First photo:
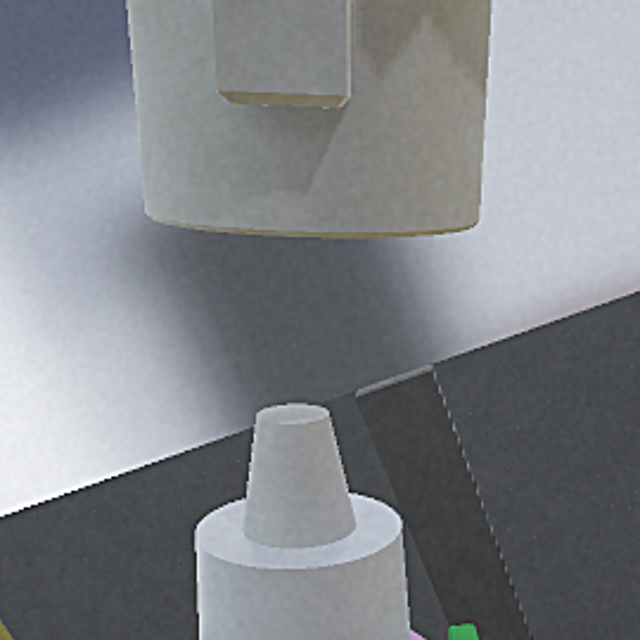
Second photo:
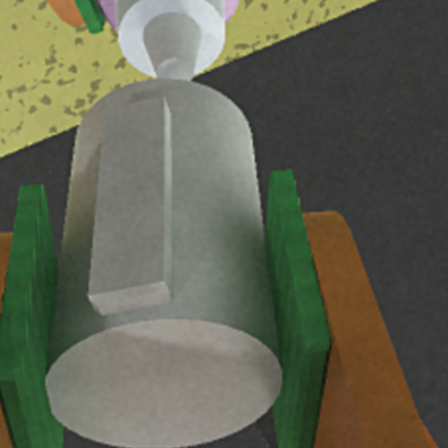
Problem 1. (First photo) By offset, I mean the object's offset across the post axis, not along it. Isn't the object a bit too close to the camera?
No
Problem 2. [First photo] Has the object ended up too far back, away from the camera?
Yes
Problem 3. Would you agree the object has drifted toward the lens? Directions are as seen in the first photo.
No
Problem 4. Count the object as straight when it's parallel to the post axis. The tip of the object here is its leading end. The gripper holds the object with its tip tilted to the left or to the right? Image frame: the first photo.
The tip is tilted to the left.
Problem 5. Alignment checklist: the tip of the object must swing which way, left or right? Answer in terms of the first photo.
right
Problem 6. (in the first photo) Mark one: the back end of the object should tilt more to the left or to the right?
left
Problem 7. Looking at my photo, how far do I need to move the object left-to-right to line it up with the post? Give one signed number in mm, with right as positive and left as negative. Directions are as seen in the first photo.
-2.0 mm
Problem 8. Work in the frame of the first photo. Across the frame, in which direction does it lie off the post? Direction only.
right
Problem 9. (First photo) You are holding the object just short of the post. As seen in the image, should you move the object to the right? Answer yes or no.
No
